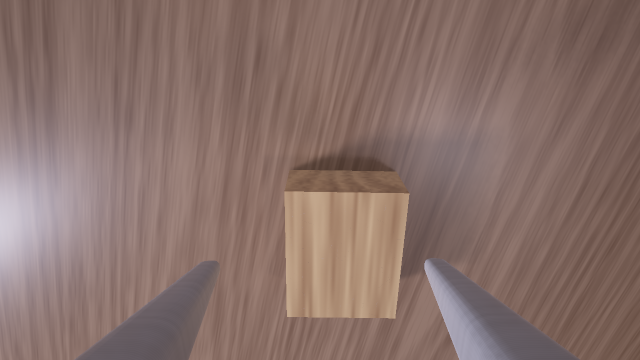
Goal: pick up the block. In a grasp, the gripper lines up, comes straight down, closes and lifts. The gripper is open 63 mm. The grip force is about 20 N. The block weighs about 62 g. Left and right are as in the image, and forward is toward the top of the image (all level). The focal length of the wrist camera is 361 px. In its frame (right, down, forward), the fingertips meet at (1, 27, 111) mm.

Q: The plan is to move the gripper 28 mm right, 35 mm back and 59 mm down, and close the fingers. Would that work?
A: No.
